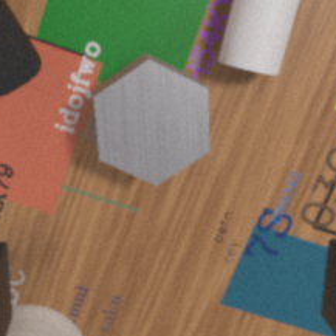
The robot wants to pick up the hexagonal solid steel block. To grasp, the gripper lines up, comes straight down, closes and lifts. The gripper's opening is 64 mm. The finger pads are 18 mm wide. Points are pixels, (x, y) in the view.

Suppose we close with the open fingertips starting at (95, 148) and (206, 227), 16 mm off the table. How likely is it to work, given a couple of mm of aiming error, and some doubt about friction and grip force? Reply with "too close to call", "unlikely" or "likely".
unlikely
